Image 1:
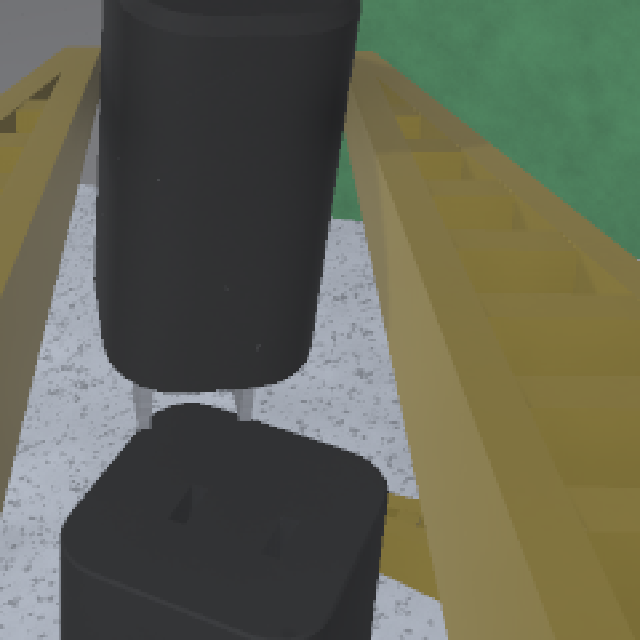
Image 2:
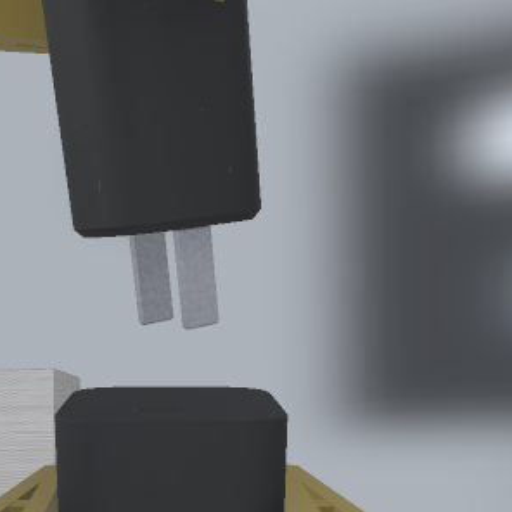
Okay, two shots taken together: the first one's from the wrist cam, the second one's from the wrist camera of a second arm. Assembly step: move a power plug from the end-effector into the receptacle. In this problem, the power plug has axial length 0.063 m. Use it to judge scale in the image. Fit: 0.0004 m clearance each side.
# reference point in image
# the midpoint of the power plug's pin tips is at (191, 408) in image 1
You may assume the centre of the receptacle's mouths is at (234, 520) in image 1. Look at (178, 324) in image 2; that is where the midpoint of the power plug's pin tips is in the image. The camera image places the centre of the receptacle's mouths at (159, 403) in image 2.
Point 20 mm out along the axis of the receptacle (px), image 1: (242, 388)
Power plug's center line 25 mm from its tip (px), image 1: (204, 252)
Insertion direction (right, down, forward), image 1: [-0.05, 0.93, 0.37]
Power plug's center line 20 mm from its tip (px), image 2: (165, 199)
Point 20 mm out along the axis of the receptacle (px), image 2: (159, 275)
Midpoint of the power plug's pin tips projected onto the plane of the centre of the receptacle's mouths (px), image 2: (178, 395)
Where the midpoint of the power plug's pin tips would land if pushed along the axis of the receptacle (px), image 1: (187, 484)
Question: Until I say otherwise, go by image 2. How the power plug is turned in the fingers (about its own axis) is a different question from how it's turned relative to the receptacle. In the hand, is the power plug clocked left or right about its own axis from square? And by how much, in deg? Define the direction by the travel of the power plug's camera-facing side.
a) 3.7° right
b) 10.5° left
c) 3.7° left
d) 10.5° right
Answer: d
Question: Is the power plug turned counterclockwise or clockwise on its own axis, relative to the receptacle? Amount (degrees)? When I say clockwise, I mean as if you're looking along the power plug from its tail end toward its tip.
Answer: Counterclockwise, 35.3°
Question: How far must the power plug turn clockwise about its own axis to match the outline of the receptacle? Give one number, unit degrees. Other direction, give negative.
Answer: 35.3
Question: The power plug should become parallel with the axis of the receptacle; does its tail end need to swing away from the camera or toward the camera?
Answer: Away
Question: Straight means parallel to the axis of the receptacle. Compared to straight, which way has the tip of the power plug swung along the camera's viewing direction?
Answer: Away from the camera
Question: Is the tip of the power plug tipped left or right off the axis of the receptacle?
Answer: Right
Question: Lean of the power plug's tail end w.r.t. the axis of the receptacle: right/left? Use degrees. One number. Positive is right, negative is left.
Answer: -6.1
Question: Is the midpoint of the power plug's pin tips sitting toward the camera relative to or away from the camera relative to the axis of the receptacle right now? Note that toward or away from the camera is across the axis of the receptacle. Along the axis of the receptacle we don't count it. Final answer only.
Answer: Away
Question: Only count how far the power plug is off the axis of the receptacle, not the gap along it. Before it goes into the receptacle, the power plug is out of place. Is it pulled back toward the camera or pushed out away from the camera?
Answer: Pushed out
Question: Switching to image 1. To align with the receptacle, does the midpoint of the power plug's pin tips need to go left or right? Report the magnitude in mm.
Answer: Right, 6.2 mm
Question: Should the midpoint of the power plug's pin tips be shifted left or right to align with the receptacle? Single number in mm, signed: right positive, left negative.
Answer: 6.2
